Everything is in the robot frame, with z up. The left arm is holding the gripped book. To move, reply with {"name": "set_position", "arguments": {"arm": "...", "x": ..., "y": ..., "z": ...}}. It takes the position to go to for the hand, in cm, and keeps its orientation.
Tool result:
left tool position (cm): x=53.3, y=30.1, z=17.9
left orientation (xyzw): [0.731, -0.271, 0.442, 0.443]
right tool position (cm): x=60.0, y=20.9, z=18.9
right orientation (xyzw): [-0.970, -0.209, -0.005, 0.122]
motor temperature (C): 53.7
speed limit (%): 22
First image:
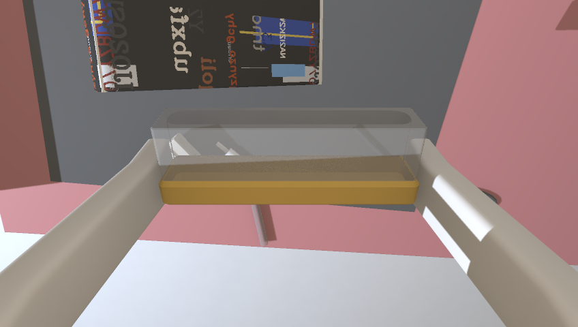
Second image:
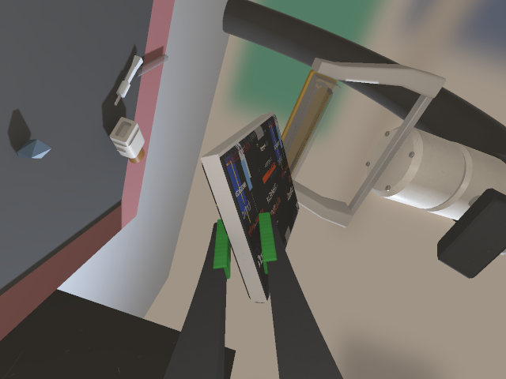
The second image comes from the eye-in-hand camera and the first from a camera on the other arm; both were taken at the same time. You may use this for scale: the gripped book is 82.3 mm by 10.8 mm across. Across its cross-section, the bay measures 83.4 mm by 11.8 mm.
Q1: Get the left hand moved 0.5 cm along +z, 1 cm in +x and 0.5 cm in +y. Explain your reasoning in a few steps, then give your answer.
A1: Now at x=53.3, y=30.1, z=17.9
Move by x=1.0, y=0.5, z=0.5
x: 53.3 + 1.0 = 54.3
y: 30.1 + 0.5 = 30.6
z: 17.9 + 0.5 = 18.4
Final answer: {"name": "set_position", "arguments": {"arm": "left", "x": 54.3, "y": 30.6, "z": 18.4}}
